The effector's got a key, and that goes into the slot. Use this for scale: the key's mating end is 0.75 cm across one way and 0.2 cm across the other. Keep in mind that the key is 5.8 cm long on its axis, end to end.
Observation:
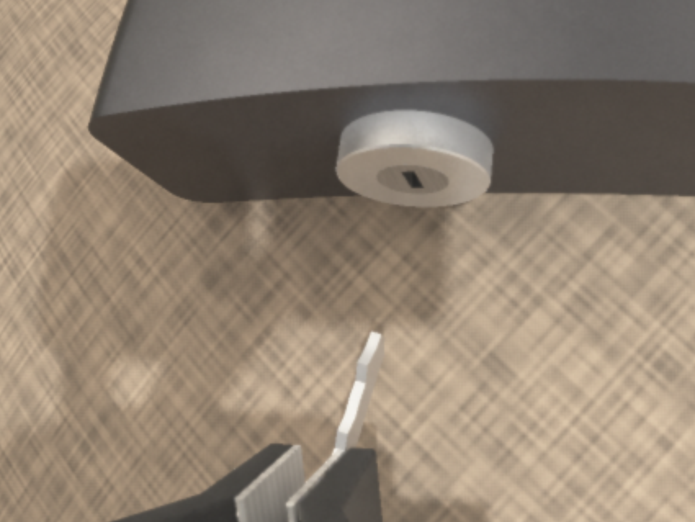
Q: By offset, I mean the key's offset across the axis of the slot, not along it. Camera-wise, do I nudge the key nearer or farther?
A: nearer
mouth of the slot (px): (412, 179)
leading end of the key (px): (378, 334)
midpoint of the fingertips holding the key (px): (327, 504)
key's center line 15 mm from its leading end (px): (353, 413)
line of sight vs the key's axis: 84.0 deg
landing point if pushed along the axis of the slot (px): (391, 190)
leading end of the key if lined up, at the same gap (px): (399, 329)
